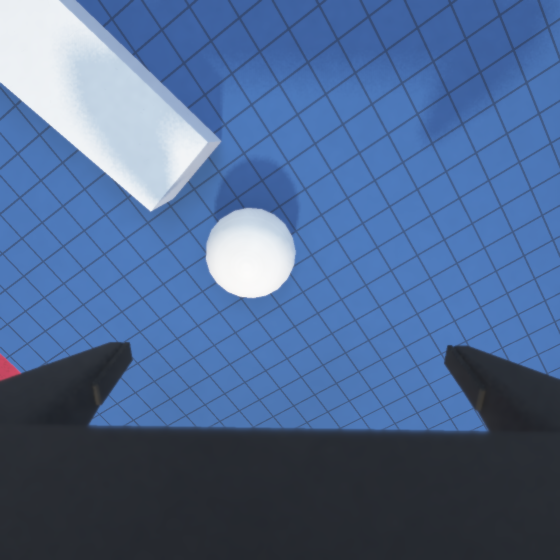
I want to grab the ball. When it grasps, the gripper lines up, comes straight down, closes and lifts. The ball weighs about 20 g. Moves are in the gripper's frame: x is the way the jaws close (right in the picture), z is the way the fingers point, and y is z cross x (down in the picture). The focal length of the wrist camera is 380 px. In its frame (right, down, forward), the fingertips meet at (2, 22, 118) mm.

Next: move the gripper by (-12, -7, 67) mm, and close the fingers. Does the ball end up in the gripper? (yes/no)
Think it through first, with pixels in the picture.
Open fingertips: (159, 262) and (366, 263)
Their height above the table: 16 mm
Way in: clear.
The fingers overlap it by 24 mm from their tips.
Width at the pads: 39 mm
Once gripped, the pads press on it about 10° from head-on.
Weight: about 20 g
Center of mass: (250, 253), 6 mm horizontally from the middle of where it's gripped
The pads can hold that.
Answer: yes
